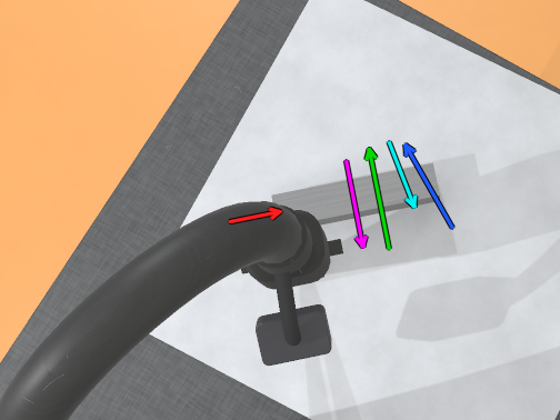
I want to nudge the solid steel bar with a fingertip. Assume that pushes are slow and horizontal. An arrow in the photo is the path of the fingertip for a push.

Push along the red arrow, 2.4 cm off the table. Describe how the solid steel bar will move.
It slides along with almost no turn.

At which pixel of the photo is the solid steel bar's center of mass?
(356, 198)
